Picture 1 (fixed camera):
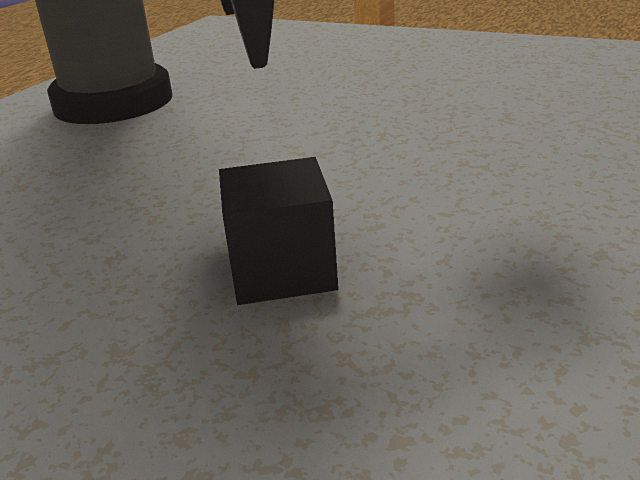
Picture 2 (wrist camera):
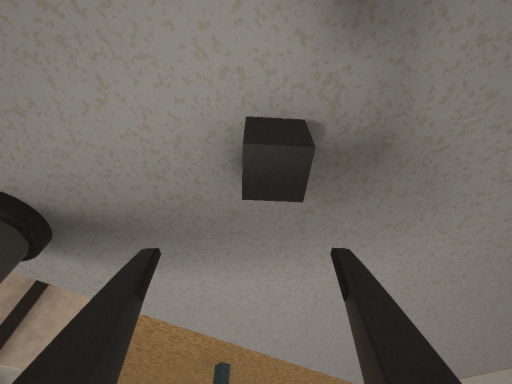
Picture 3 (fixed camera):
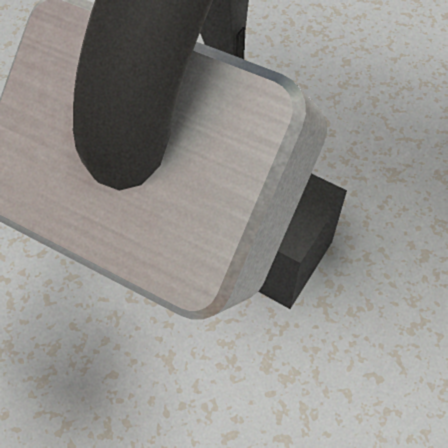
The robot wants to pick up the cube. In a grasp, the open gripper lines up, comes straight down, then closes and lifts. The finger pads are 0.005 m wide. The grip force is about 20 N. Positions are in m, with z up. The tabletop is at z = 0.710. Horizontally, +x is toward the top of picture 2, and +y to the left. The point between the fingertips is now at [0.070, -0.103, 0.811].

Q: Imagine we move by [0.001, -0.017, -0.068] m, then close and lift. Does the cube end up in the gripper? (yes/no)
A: yes

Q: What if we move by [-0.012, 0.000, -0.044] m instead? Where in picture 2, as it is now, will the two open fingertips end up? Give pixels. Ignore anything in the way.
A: [187, 207] and [310, 206]

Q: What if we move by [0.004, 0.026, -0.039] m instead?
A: [136, 192] and [272, 191]

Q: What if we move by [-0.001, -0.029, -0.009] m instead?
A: [224, 237] and [385, 237]

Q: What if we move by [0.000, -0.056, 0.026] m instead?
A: [283, 307] and [496, 308]

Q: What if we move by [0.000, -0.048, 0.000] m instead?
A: [262, 251] and [434, 251]

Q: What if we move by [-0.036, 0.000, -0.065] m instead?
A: [198, 212] and [301, 212]

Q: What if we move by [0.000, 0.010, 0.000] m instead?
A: [138, 250] and [308, 250]
